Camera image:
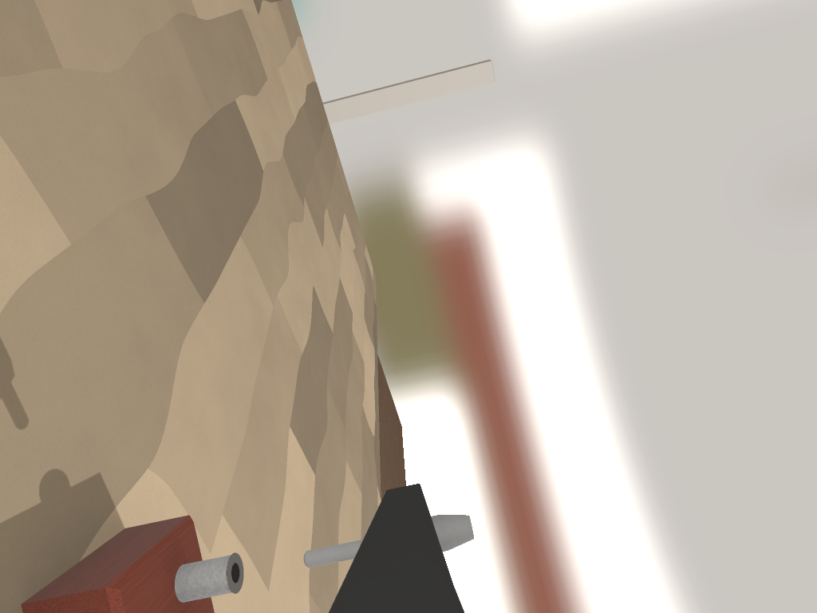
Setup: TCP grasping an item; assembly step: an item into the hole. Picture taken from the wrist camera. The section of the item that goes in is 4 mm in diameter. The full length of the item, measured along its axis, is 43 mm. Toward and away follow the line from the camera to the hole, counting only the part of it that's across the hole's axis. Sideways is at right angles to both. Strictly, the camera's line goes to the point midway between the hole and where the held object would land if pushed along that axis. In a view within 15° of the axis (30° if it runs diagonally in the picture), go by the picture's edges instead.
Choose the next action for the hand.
It's lined up and straight, so guide it straight in.
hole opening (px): [235, 572]
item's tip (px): [305, 559]
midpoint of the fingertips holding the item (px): [415, 527]
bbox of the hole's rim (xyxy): [231, 562, 239, 583]
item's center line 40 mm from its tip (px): [459, 529]
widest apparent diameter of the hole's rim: 20 px
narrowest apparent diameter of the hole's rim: 8 px
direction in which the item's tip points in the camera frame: [-0.97, 0.22, 0.07]
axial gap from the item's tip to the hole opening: 18.8 mm
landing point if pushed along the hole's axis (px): [235, 573]
